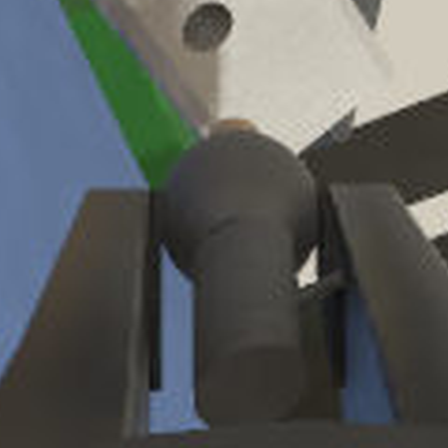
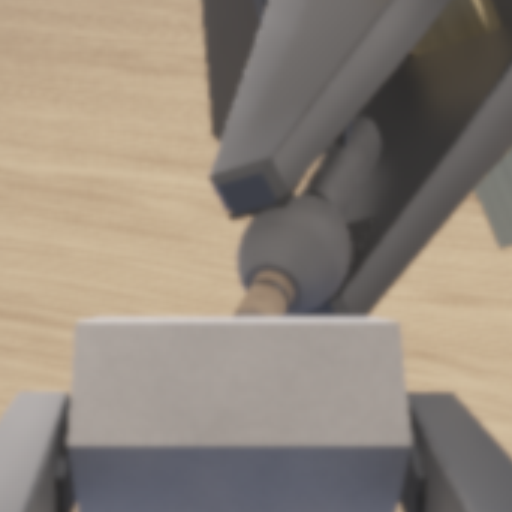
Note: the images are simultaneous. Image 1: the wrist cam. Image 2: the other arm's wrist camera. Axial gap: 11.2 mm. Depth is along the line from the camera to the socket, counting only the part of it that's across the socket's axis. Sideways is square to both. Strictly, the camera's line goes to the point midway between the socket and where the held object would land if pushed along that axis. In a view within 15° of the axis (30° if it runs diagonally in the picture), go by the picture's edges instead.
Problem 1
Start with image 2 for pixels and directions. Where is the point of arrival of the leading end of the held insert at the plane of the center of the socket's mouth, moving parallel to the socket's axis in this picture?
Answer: (254,408)
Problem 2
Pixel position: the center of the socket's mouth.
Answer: (286,382)
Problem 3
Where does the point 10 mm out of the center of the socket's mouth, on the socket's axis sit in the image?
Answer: (283,306)
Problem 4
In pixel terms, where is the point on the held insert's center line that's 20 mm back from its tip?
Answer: (306,233)
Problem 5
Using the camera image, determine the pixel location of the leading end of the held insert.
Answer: (252,325)
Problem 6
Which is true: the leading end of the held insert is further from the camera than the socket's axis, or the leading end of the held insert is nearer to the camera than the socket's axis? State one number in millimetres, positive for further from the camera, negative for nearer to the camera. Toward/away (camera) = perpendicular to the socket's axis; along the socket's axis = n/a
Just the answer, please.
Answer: 4.9
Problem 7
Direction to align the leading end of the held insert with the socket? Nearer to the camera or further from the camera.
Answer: nearer
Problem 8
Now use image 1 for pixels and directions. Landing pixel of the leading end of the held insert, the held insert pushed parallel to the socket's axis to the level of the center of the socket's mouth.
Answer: (181,83)
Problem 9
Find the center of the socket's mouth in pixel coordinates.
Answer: (207,27)
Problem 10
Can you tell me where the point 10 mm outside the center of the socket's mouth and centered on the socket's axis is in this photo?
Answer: (256,77)
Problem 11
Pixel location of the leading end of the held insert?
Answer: (233,141)
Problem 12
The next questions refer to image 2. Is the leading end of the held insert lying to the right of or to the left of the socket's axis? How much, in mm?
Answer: 3.5 mm left
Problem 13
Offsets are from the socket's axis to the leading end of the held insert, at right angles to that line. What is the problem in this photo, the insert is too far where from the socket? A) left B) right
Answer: A
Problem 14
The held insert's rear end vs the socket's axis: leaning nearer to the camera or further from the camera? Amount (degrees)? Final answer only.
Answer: 18° further
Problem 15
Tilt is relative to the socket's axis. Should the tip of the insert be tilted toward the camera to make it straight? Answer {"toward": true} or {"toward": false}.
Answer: {"toward": false}
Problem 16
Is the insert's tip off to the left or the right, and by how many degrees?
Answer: The left, 20°
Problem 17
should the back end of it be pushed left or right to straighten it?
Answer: left
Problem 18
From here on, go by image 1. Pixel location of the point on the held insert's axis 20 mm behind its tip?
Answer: (240,240)
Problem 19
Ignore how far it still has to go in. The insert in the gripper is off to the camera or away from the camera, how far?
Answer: Away from the camera, 2.8 mm.
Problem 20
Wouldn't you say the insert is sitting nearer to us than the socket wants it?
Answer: No
